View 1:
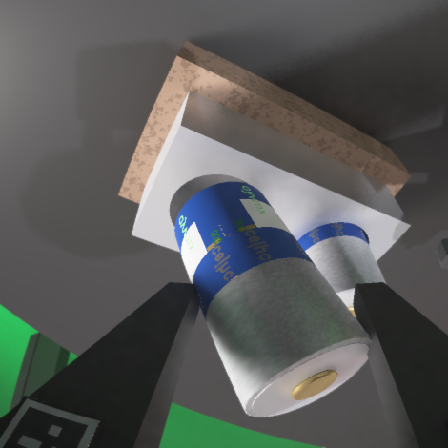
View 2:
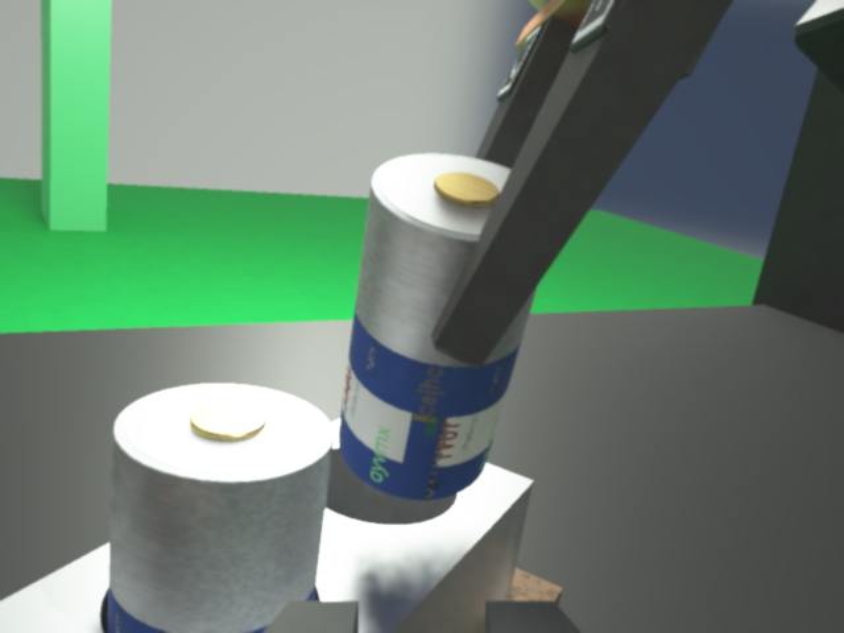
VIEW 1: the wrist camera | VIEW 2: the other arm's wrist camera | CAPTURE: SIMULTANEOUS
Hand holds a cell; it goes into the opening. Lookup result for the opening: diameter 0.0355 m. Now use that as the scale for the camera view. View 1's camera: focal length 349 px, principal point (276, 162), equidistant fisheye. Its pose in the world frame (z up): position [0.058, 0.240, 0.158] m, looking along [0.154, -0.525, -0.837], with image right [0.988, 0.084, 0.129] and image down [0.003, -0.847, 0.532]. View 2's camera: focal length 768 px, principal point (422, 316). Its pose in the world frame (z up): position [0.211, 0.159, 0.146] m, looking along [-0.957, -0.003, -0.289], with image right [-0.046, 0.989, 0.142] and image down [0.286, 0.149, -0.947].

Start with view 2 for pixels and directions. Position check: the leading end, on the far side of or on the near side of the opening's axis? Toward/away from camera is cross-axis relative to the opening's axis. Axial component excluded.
near side
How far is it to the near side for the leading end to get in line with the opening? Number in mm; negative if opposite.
-2
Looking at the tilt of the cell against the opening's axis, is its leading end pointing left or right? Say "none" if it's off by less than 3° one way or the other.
none
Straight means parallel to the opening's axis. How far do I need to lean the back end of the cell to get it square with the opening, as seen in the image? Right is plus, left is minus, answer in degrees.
-1.9°
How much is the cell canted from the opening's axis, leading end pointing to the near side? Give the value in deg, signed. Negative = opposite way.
-17.8
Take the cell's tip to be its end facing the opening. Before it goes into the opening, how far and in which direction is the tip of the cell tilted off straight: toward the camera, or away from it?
17.8° away from the camera
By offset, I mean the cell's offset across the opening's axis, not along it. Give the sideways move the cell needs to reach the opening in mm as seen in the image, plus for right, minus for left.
-6 mm
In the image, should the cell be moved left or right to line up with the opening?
Left
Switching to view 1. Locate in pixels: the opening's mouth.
(216, 214)
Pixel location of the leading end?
(222, 223)
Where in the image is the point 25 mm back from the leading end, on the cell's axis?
(251, 276)
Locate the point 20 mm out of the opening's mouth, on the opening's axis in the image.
(216, 253)
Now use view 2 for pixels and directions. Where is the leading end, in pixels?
(413, 443)
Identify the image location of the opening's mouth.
(380, 481)
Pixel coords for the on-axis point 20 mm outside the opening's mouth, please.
(391, 400)
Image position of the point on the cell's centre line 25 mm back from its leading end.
(431, 354)
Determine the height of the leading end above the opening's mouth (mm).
12 mm
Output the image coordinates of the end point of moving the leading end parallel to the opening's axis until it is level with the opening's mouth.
(405, 490)
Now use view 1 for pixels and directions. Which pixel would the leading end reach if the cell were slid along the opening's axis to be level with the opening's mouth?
(222, 201)
